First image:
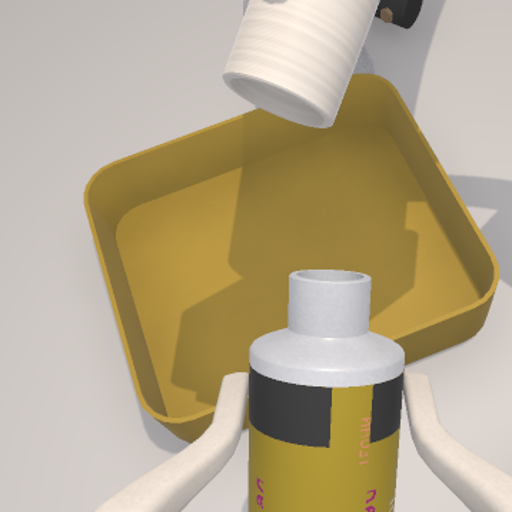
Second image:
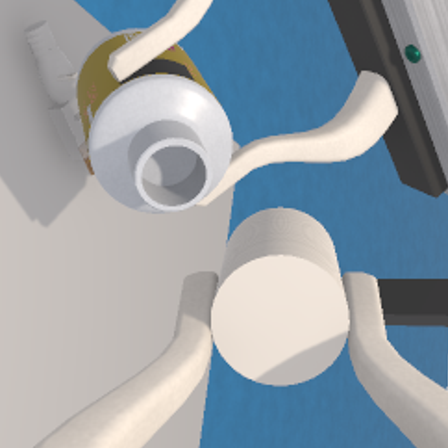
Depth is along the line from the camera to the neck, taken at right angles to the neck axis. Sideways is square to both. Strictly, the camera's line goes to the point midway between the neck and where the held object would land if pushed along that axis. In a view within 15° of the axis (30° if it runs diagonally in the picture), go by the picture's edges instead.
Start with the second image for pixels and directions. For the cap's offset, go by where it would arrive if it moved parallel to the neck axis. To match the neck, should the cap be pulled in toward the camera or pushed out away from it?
Pulled in

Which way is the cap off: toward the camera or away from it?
Away from the camera, 10 mm.

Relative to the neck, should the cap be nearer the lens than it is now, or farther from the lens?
Nearer

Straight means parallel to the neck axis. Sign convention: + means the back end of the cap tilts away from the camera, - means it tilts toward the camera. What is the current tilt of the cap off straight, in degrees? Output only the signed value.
-19

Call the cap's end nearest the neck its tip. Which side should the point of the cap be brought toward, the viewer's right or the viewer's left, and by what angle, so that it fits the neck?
The viewer's left, 9°

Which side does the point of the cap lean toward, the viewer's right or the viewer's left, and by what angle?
The viewer's right, 9°

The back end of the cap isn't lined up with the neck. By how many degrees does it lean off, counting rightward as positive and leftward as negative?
-9°

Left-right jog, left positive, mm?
11 mm

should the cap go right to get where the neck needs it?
no

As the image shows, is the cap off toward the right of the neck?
Yes
